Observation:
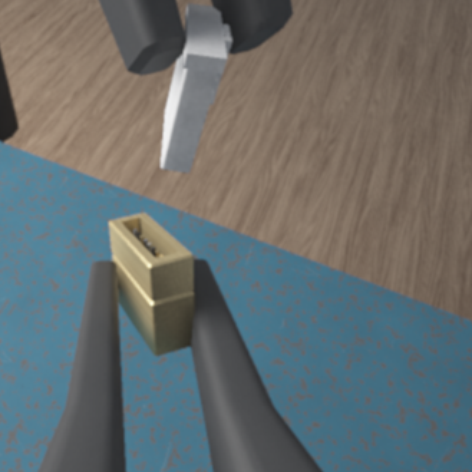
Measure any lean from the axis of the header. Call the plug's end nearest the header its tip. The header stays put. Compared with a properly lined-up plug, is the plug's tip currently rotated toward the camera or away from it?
The tip is rotated 16° away from the camera.
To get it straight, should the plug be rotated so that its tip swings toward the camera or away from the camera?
Toward the camera
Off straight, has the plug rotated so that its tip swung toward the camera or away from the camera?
Away from the camera
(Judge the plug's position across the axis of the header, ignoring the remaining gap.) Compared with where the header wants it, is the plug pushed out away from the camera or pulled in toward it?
Pulled in
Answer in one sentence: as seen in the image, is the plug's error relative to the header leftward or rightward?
Its error is rightward.
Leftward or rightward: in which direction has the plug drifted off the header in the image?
Rightward
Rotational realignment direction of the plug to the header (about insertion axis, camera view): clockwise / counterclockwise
counterclockwise
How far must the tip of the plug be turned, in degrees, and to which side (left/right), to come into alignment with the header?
13 degrees, right
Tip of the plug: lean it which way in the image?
Right
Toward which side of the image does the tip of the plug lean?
Left
